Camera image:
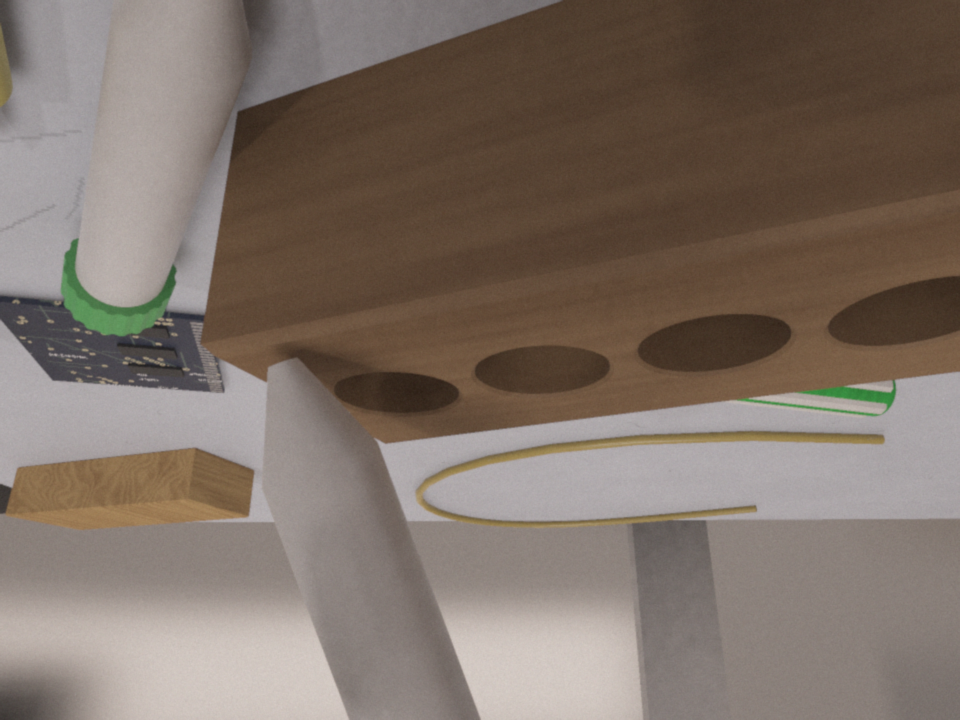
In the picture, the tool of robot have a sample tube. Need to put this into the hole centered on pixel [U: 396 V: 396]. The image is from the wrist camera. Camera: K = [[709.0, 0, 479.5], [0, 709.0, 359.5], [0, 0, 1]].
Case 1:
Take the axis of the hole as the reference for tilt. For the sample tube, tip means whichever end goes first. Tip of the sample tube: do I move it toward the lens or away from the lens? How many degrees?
Away from the lens, 20°

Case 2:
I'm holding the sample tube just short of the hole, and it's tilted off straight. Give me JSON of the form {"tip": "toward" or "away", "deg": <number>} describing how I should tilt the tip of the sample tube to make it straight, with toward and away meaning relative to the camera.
{"tip": "away", "deg": 20}

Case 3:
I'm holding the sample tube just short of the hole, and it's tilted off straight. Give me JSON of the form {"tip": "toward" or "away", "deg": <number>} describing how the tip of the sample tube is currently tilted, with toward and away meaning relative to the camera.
{"tip": "toward", "deg": 20}

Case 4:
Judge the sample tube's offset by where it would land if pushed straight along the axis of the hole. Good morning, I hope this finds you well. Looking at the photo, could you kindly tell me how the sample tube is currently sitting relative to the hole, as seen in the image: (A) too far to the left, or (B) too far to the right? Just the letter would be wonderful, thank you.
A

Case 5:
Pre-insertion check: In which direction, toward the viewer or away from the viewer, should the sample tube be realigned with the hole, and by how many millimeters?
Away from the viewer, 17 mm

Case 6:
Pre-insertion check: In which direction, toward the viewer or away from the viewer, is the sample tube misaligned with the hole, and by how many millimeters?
Toward the viewer, 17 mm

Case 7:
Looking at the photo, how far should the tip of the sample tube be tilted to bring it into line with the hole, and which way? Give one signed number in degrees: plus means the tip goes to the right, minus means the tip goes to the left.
24°
